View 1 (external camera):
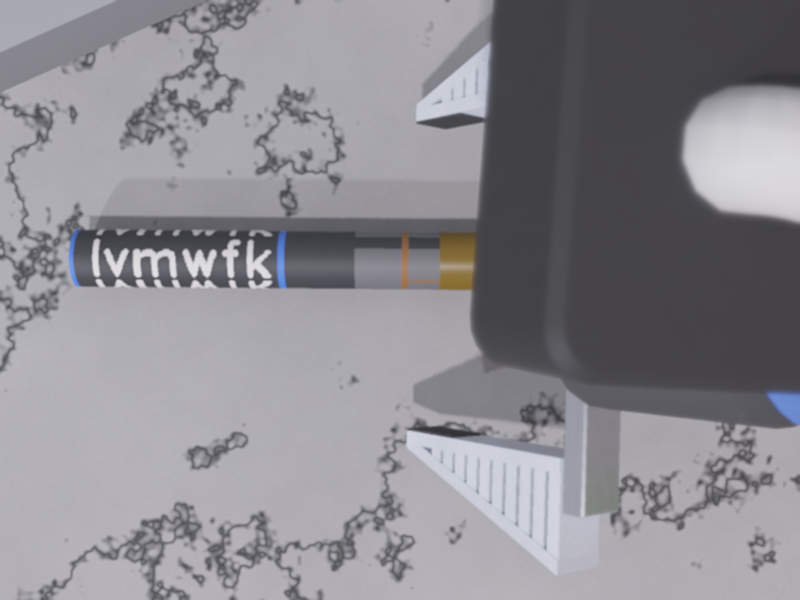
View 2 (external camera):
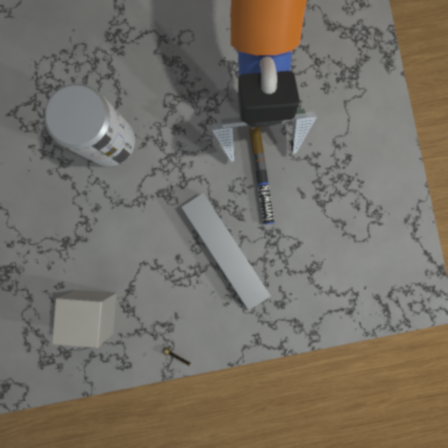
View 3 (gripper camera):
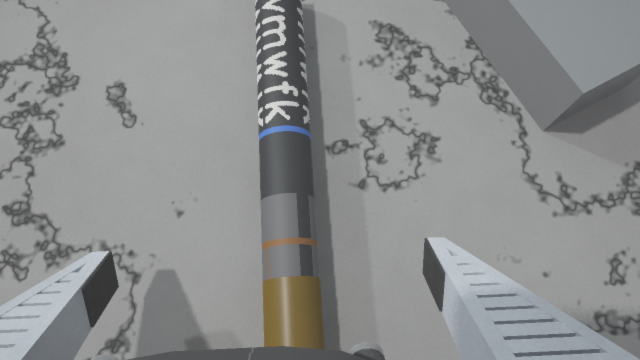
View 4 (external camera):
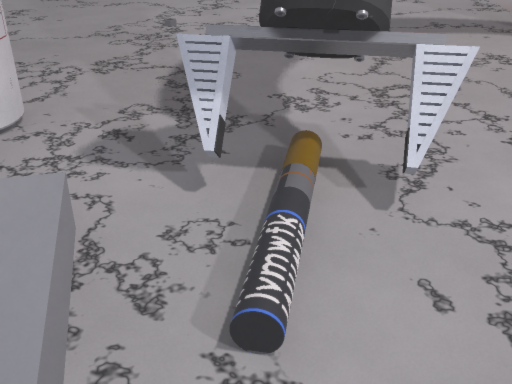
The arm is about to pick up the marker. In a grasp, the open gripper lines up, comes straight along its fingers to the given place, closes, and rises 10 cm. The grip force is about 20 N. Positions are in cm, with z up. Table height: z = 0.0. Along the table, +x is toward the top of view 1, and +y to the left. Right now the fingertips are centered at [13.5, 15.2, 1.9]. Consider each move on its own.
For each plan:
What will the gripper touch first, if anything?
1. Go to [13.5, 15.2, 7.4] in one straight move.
Nothing
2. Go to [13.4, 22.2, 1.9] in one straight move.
Nothing
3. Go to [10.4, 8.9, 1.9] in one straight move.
Nothing
